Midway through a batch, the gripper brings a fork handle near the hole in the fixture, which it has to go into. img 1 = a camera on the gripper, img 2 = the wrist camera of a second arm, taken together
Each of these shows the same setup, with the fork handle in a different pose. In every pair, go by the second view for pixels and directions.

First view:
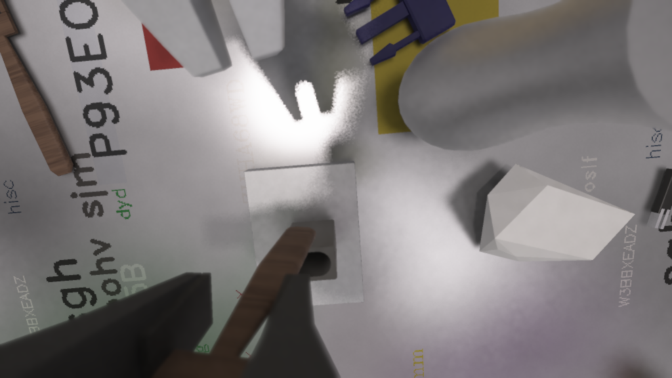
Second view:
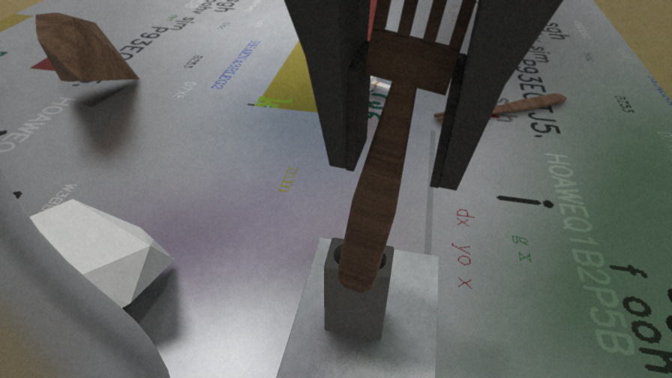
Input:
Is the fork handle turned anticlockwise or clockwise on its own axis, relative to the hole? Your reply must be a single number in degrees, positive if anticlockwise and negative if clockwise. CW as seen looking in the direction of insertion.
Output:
-7

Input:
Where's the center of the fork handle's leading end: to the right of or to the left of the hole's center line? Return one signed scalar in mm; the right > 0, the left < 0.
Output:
-1.6

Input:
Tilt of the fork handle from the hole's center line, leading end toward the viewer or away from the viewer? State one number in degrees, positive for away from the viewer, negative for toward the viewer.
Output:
0

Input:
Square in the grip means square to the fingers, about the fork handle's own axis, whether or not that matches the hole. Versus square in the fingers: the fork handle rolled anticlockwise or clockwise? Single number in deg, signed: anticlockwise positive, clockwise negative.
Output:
-2

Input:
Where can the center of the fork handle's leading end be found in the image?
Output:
[353, 287]

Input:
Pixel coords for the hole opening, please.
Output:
[359, 256]

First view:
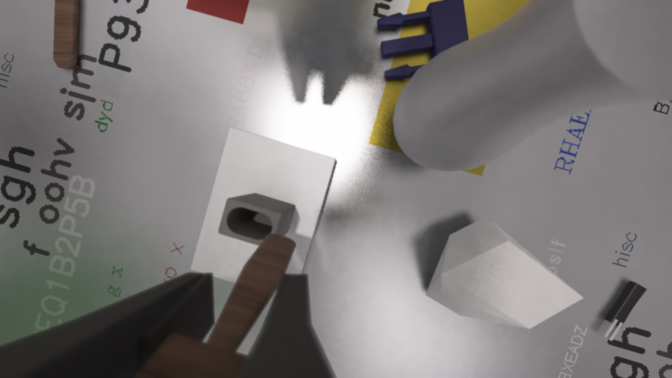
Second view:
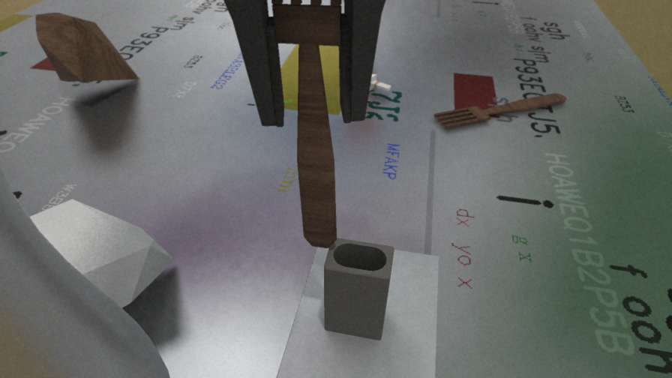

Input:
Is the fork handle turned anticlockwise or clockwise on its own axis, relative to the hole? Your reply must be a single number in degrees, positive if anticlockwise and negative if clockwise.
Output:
-2

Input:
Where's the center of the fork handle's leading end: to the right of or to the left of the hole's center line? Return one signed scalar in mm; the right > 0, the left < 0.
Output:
-14.7

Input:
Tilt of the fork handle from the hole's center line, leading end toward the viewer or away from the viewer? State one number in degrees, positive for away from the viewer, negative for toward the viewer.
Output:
-5

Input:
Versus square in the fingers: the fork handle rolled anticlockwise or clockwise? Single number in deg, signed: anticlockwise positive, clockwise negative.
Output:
-18

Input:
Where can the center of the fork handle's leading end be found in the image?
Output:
[320, 245]

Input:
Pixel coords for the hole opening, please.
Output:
[359, 256]

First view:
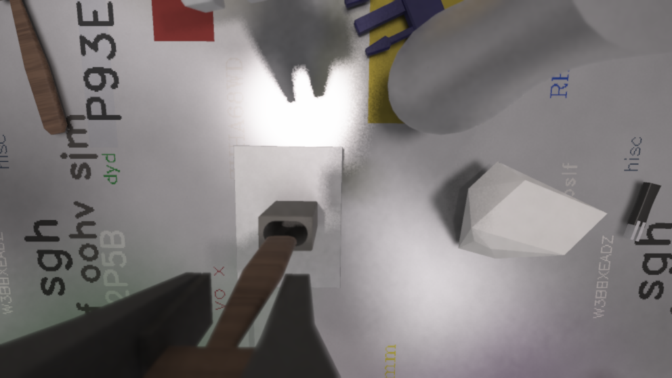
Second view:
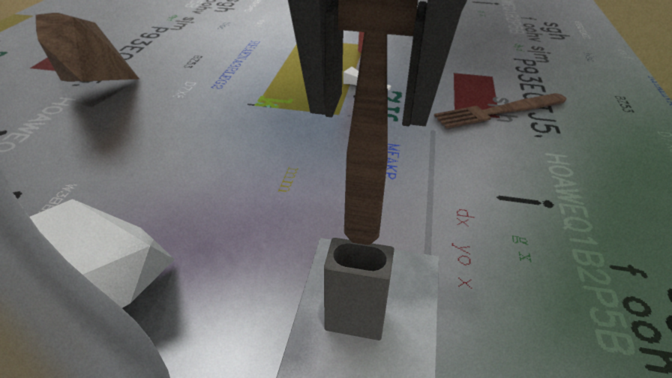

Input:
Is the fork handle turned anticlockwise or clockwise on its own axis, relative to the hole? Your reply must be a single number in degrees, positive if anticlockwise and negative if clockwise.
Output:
0

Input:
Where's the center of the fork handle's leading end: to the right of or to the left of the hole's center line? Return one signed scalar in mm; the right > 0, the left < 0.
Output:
0.0

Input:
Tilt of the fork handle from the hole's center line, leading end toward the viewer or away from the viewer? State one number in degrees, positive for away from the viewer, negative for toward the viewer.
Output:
0

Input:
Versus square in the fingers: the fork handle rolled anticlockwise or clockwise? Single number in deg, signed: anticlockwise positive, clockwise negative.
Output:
0

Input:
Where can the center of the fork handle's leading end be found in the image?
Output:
[360, 241]

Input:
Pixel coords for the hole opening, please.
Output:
[359, 256]

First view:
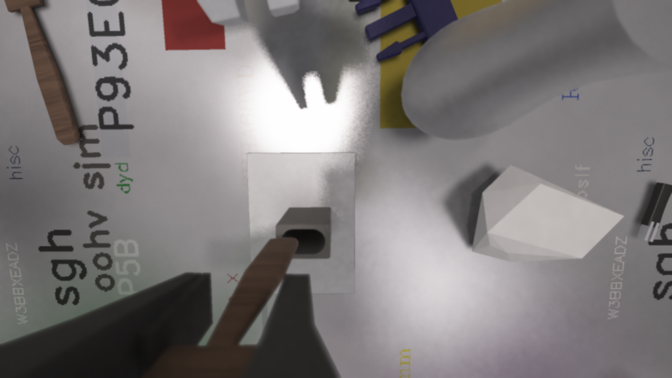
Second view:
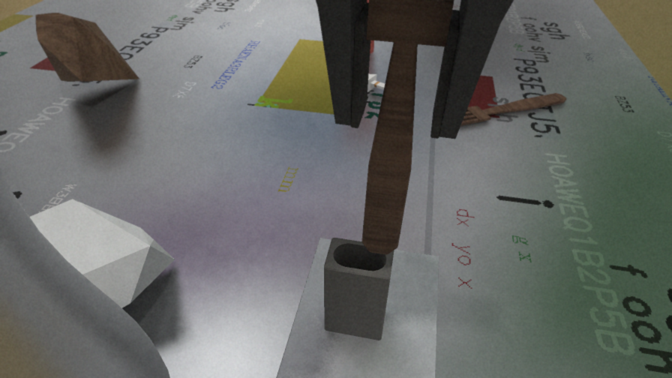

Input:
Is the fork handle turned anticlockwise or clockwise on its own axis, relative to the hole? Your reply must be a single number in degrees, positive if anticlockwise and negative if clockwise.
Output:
+2

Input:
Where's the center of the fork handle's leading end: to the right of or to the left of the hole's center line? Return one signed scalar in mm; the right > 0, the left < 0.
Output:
+6.6

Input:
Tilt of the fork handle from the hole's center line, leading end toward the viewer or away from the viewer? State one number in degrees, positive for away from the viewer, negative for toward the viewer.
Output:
+1

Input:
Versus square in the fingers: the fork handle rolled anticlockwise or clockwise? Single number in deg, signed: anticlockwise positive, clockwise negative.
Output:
+3

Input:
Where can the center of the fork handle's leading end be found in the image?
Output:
[379, 250]

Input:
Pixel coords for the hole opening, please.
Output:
[359, 256]
